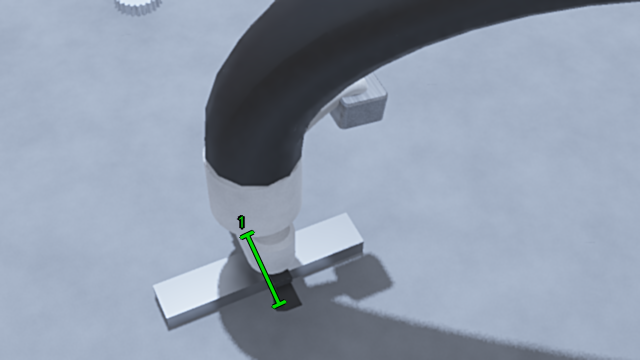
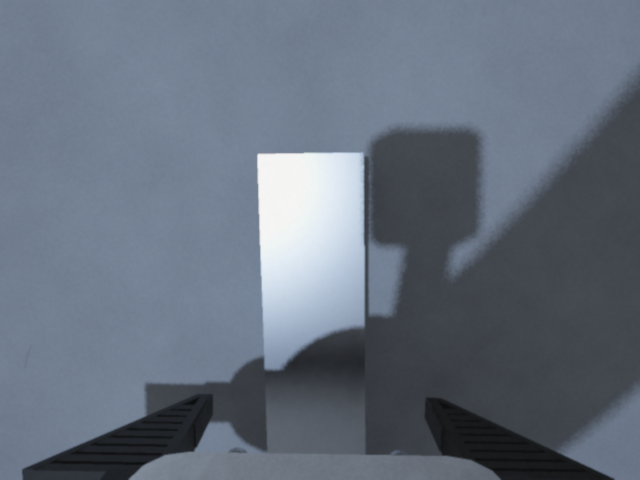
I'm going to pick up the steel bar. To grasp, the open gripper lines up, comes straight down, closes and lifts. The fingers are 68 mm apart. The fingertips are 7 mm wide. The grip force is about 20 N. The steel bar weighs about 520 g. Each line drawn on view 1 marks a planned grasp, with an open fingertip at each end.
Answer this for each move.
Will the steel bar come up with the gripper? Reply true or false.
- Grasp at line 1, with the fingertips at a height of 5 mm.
true
